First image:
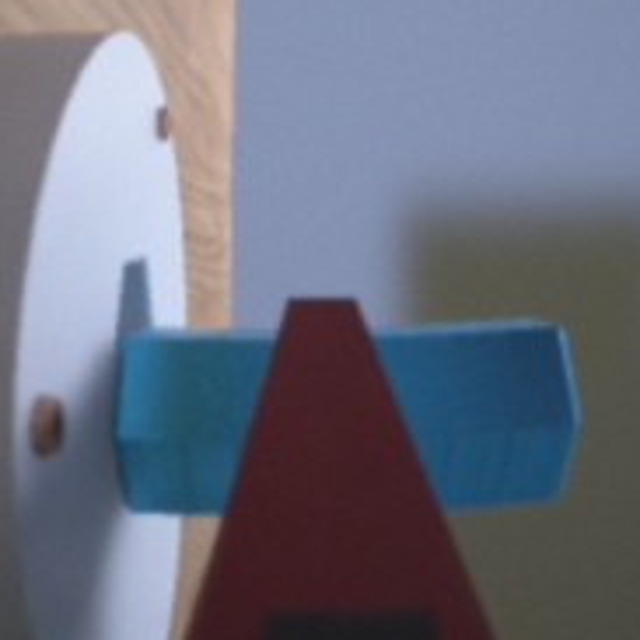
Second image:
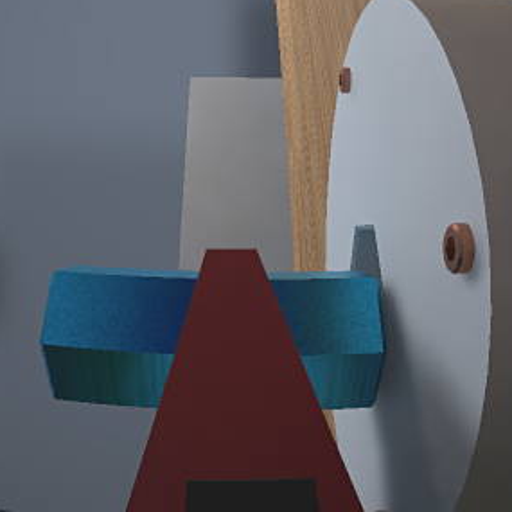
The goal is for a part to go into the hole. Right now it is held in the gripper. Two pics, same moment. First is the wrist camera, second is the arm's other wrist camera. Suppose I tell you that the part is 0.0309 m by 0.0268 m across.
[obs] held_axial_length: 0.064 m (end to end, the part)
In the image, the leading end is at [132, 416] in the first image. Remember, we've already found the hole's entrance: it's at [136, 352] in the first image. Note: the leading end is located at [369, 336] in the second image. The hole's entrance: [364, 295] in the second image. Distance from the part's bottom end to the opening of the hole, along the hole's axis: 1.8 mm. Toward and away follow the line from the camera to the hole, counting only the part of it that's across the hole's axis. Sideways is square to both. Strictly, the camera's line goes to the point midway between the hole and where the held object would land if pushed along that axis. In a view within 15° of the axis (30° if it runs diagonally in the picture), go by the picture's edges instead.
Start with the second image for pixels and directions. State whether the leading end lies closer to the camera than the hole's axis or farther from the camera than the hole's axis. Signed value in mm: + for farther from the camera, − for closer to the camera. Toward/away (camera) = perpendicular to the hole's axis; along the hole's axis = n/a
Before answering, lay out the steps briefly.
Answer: The second image: leading end at [369, 336], hole at [364, 295]
The first image: leading end at [132, 416], hole at [136, 352]
Let g be the gap along the axis, d the offset away from the second image's camera, and s the offset downward in the second image
s ≈ 9.2 mm
In the second image it looks -1.1 mm out along the axis: 0.97 g + 0.23 d - 0.01 s = -1.1
In the first image it looks 9.9 mm across the axis (down is positive): -0.97 d - 0.22 s = 9.9
Solving: g = 1.9 mm, d = -12.3 mm
Answer: -12.3
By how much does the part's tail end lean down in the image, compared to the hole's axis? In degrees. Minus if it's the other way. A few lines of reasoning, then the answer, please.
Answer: Leading end at [369, 336]
50 mm back along its center line: [127, 334]
If it were straight, that would be at [126, 336]
The difference has a component of 1.6 px up in the image
At about 4.72 px/mm, that's 1.6 / 4.72 = 0.3 mm
Its tail end leans asin(0.3 / 50) = 0° that way
Answer: 0
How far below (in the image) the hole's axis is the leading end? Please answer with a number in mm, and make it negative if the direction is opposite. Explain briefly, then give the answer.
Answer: Leading end at [369, 336], hole at [364, 295]
Gap along the axis ≈ 1.8 mm
Pushed straight in, it lands at [378, 335]
Its miss has a component of 40.9 px down in the image
Scale that way ≈ 4.47 px/mm
Offset = 40.9 / 4.47 = 9.1 mm
Answer: 9.1
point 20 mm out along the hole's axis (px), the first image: [255, 356]
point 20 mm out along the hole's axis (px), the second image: [277, 297]
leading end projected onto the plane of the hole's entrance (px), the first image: [120, 415]
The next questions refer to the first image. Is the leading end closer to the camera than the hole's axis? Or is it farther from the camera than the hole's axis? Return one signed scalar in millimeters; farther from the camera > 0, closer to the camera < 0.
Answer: -11.3
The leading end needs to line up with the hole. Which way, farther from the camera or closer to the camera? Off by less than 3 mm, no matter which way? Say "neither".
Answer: farther
